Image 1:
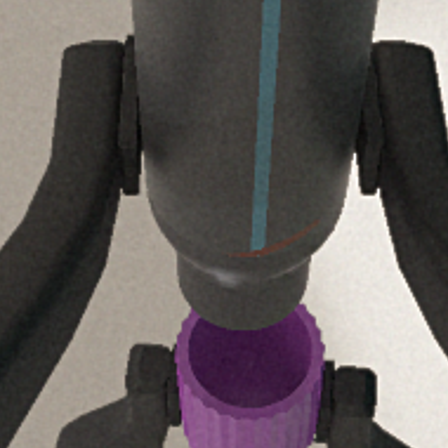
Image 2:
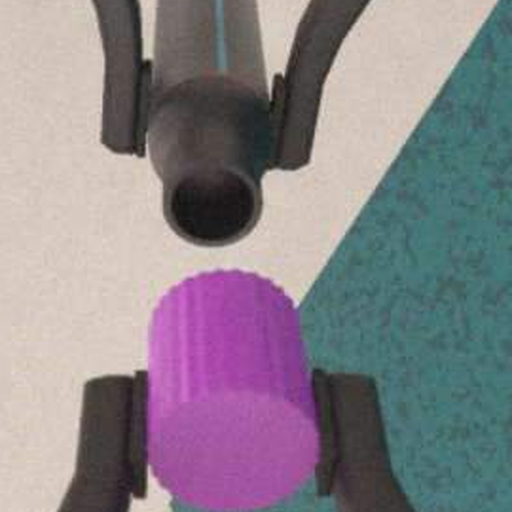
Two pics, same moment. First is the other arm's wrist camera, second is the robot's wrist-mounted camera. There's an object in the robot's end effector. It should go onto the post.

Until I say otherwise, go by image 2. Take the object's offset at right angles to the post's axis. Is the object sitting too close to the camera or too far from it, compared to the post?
Too far
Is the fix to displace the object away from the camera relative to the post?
No
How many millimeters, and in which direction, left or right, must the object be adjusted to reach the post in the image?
1.3 mm, left
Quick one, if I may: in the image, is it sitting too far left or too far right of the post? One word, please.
right
